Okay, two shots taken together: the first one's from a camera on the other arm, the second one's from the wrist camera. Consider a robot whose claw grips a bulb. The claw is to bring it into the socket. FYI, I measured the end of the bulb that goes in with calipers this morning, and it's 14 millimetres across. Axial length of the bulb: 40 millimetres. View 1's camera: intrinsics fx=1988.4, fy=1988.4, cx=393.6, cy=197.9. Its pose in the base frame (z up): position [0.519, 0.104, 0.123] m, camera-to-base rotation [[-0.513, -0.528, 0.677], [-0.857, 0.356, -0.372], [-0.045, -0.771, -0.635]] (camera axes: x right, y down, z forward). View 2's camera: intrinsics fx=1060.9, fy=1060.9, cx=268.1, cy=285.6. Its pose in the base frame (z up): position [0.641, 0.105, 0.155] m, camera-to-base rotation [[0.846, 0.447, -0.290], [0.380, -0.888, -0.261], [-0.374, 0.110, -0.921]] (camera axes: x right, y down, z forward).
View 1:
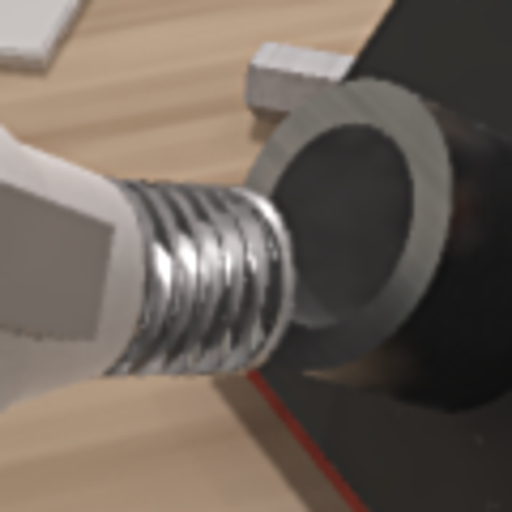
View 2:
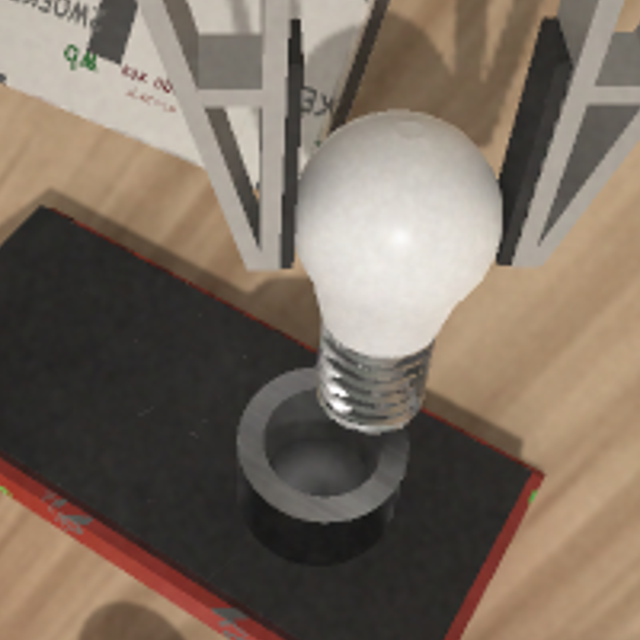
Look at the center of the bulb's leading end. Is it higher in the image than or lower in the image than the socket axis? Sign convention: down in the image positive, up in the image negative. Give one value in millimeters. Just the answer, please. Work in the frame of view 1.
6
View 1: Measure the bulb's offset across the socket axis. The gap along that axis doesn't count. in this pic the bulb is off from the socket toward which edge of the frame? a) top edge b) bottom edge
b
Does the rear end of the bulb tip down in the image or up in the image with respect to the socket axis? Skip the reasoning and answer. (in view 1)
Down
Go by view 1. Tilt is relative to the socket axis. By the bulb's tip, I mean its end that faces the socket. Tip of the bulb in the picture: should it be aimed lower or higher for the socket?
lower
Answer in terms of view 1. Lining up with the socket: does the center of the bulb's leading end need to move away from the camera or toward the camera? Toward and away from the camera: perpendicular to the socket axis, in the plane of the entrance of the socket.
Toward
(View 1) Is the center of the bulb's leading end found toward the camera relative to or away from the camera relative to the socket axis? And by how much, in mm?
Away, 5 mm
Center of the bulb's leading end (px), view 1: (236, 280)
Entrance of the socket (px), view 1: (334, 223)
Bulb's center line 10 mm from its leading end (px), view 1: (126, 277)
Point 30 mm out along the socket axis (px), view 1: (1, 95)
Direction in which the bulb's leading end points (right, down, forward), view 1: [0.70, 0.05, 0.71]
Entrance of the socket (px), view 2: (323, 441)
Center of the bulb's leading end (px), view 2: (368, 394)
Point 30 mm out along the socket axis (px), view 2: (341, 310)
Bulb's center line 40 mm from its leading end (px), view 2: (409, 130)
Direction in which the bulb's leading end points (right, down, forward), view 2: [-0.04, 0.74, 0.67]
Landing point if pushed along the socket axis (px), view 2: (366, 404)
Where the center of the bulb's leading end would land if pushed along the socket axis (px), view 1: (264, 290)
